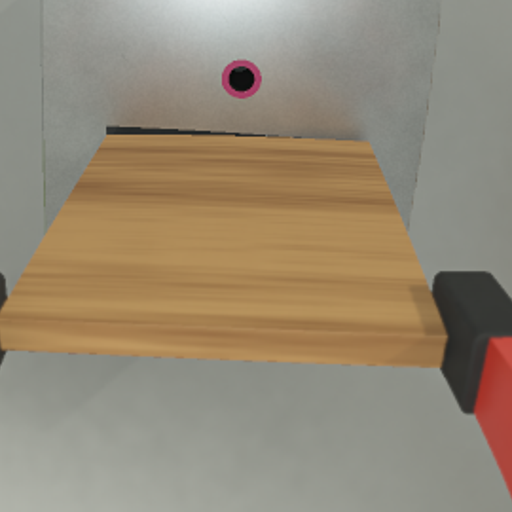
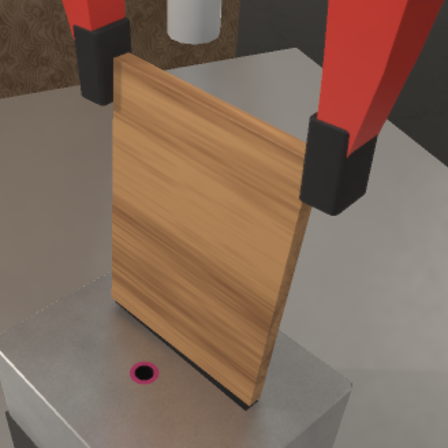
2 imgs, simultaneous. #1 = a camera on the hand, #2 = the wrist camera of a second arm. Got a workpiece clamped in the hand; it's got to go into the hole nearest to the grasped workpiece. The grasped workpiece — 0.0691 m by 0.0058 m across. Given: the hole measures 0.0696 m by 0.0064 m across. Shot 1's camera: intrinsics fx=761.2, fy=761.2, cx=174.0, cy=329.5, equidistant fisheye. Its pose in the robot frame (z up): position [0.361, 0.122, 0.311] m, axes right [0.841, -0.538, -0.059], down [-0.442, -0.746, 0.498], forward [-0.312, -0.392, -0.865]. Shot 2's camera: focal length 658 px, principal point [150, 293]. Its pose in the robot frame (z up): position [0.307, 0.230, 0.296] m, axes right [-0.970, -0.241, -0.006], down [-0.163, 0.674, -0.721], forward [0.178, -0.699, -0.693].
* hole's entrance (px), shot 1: [236, 144]
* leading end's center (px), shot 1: [237, 146]
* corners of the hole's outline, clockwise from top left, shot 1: [106, 126], [367, 143], [364, 166], [106, 148]
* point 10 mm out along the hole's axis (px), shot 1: [237, 155]
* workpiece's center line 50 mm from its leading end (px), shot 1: [230, 221]
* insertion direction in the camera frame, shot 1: [0.06, -0.50, 0.87]
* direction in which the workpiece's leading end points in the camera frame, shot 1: [0.10, -0.52, 0.85]
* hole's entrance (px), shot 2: [181, 347]
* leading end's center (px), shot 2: [181, 344]
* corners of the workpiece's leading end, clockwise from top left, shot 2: [111, 297], [122, 290], [260, 397], [249, 406]
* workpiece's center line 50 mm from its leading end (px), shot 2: [194, 237]
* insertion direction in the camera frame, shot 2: [0.01, 0.72, 0.69]
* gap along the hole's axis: 1.7 mm
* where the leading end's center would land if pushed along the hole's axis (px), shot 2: [181, 347]
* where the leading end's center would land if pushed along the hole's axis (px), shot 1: [237, 144]
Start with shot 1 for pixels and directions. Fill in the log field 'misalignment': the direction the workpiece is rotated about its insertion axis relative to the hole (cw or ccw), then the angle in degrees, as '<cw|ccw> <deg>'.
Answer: ccw 3.2
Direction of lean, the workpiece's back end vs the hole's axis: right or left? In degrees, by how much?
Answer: left, 2.6 degrees
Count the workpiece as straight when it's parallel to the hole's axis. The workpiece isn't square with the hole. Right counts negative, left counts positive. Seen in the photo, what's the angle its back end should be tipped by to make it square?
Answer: -2.6°
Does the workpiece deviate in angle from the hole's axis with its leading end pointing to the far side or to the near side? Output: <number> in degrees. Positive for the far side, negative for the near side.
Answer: -1.6
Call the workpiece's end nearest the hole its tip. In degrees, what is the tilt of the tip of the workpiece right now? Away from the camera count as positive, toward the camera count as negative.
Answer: -1.6°
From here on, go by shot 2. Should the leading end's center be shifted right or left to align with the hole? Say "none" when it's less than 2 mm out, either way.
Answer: none
